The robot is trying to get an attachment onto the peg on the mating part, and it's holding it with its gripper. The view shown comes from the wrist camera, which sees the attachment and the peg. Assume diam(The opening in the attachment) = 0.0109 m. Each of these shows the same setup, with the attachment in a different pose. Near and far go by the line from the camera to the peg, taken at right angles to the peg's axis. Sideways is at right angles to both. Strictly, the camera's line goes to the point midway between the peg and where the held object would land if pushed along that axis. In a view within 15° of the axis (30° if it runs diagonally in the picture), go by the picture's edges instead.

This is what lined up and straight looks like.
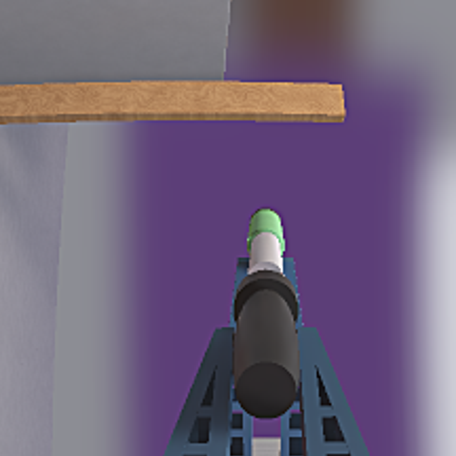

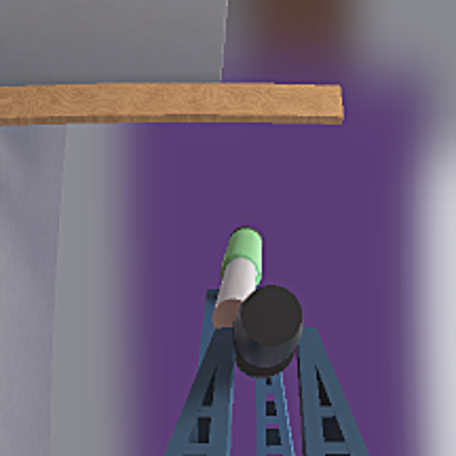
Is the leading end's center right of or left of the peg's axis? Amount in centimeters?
Right, 0.71 cm

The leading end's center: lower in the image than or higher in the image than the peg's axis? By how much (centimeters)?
Lower, 0.66 cm

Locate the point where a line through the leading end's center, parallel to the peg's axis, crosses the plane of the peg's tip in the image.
(261, 344)

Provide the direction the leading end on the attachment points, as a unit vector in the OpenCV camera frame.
[-0.03, 0.13, 0.99]

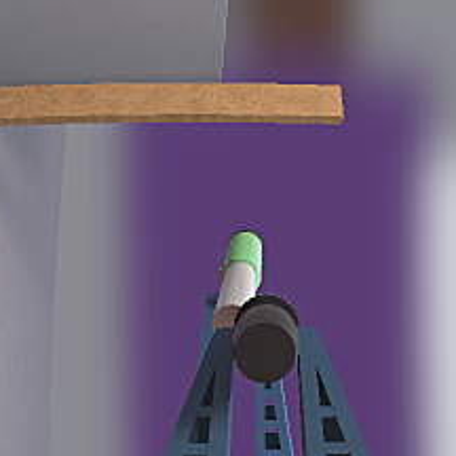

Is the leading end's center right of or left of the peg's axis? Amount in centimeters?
Right, 0.84 cm

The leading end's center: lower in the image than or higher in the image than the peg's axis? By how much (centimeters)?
Higher, 0.04 cm

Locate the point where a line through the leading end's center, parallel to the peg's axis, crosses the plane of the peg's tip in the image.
(266, 322)

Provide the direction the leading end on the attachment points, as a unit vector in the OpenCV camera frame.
[0.01, -0.04, 1.00]

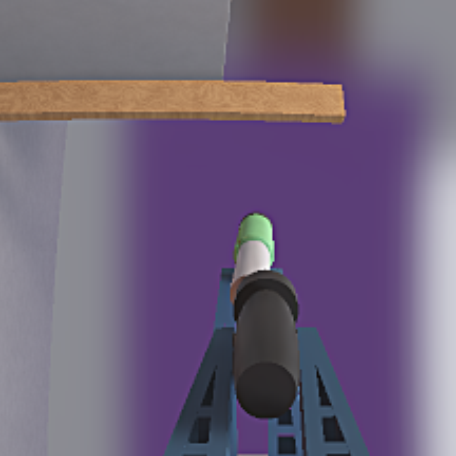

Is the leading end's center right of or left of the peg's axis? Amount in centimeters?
Right, 0.39 cm

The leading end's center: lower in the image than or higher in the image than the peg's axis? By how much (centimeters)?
Lower, 0.02 cm

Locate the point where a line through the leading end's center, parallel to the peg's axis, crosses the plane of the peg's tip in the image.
(265, 295)

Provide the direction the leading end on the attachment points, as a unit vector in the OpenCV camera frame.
[0.00, -0.22, 0.98]

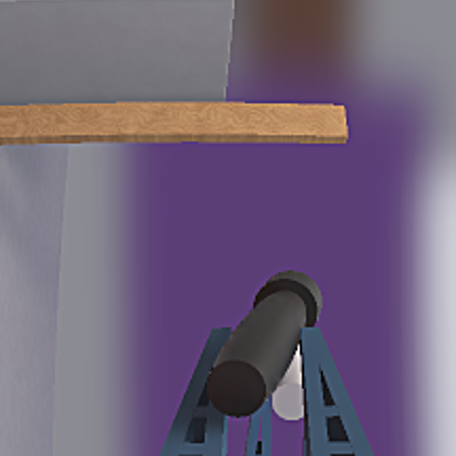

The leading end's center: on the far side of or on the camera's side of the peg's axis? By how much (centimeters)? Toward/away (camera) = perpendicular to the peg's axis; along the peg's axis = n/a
Camera's side, 2.61 cm

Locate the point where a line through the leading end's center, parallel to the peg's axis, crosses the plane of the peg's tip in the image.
(291, 299)

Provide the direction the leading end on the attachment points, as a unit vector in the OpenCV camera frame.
[0.16, -0.21, 0.96]

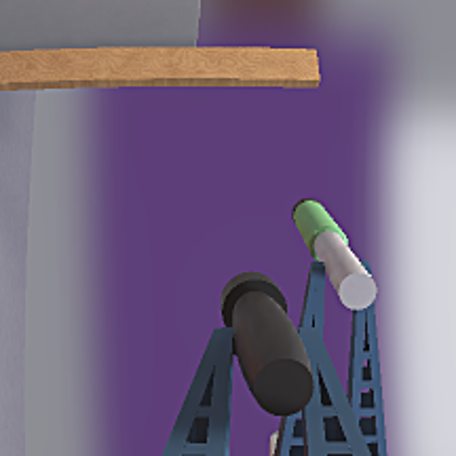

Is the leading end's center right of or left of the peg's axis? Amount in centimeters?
Left, 2.62 cm

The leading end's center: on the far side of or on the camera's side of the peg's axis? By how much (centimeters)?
Camera's side, 1.13 cm

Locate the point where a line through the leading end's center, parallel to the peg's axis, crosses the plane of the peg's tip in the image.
(249, 287)

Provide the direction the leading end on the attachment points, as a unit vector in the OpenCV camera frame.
[-0.09, -0.20, 0.97]

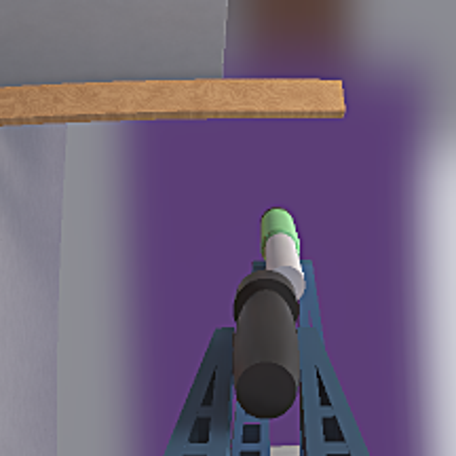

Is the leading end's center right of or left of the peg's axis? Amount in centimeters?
Left, 0.51 cm

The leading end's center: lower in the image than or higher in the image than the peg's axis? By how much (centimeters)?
Lower, 0.13 cm

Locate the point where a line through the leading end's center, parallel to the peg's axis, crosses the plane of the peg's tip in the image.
(265, 289)

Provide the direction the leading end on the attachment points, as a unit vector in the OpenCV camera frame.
[0.00, -0.22, 0.98]

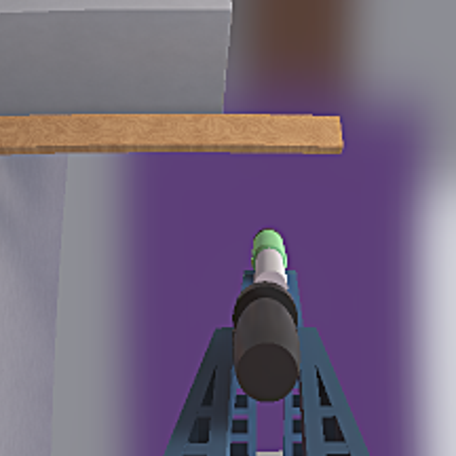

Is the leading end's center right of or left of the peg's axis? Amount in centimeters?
Left, 0.19 cm

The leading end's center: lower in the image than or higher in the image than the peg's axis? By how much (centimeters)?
Higher, 0.08 cm

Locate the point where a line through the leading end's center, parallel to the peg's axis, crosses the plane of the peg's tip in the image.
(264, 285)

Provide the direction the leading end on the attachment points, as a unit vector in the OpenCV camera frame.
[0.00, -0.13, 0.99]
